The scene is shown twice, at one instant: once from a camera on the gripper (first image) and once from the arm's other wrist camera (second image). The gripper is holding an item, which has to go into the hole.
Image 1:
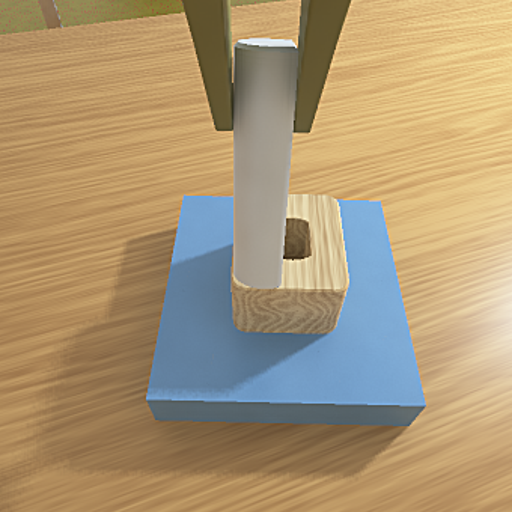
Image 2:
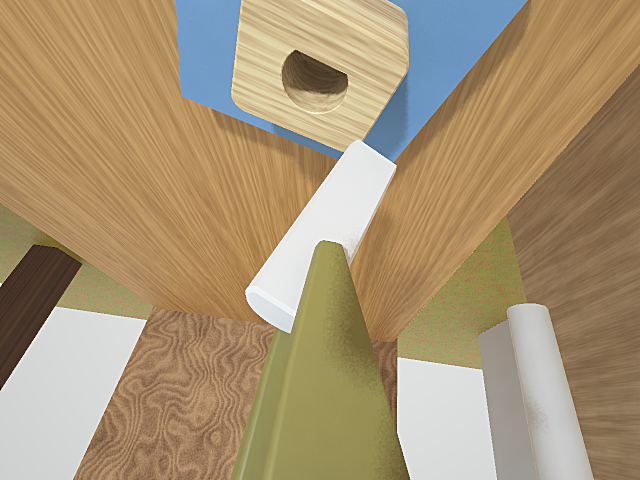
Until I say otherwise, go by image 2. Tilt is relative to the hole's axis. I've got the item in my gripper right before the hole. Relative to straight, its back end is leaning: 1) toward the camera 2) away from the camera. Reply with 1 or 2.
1

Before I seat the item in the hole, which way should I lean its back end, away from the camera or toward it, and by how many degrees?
Away from the camera, by 6 degrees.

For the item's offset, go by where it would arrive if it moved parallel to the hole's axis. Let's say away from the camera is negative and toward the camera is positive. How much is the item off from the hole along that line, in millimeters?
-23.0 mm

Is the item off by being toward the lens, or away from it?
Away from the lens, 23.0 mm.

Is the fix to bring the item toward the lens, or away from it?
Toward the lens, 23.0 mm.

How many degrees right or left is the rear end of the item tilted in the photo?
17° left.

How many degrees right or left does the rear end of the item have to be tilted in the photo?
17° right.

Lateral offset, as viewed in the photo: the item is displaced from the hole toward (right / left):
Right
